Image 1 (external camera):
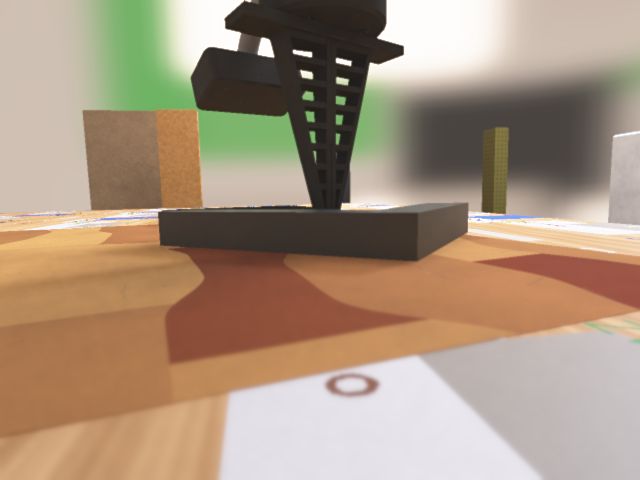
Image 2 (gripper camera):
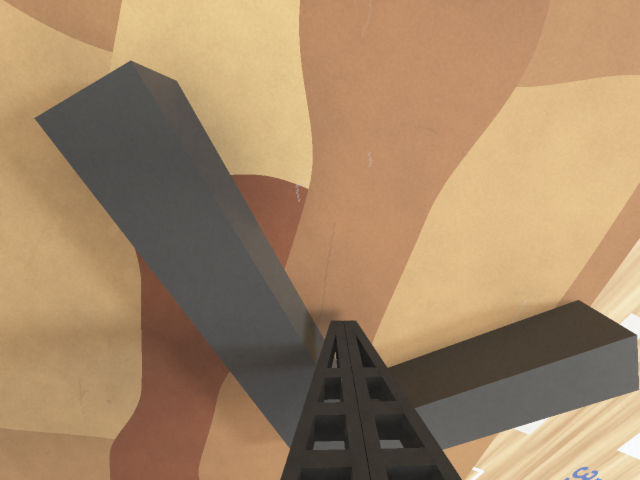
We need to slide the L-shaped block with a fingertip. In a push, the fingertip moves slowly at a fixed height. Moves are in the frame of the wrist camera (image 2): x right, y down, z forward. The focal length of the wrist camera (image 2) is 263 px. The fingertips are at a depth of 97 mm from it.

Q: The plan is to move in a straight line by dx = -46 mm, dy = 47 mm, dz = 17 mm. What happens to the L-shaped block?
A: It slides, and turns counterclockwise by about 20° (seen from above).
